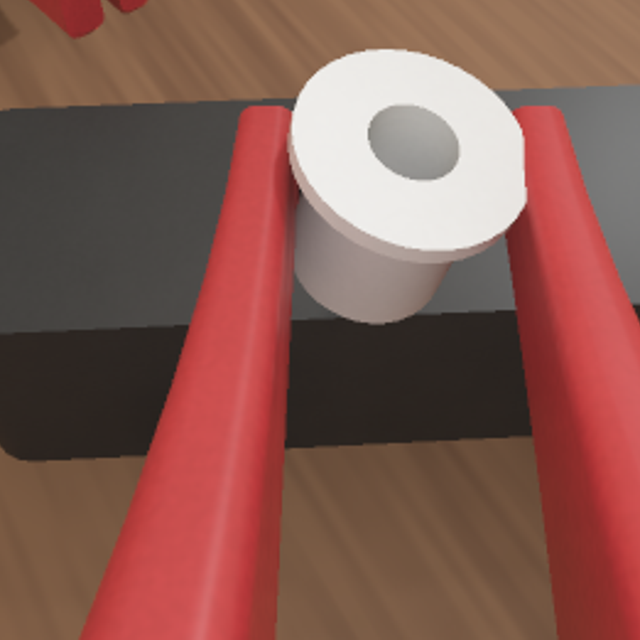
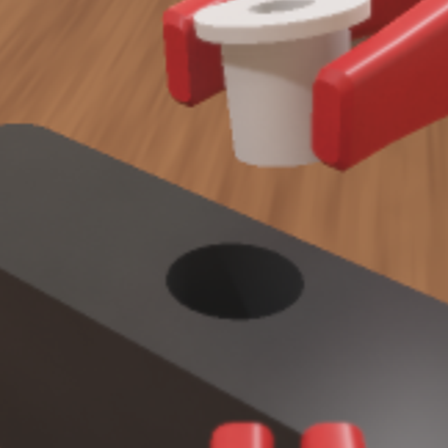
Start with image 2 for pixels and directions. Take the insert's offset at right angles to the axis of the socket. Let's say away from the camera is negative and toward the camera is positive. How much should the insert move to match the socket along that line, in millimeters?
+12.5 mm

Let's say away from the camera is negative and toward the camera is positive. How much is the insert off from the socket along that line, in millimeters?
-12.5 mm

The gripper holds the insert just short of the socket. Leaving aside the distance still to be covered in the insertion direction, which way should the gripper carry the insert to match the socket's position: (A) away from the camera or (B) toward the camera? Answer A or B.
B

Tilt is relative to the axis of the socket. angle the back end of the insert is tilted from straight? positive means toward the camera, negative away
-8°

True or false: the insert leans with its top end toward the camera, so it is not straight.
False

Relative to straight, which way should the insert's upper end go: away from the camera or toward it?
Its upper end should go toward the camera.

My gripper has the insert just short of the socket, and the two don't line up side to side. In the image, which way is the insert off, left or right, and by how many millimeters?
Right, 6.9 mm

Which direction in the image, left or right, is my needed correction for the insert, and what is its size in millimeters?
Left, 6.9 mm

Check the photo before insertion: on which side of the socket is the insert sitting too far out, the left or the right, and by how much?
The right, 6.9 mm

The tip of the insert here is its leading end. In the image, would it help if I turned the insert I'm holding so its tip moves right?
No

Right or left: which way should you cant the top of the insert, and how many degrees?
Right, 10 degrees

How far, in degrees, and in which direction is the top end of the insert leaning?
10° to the left
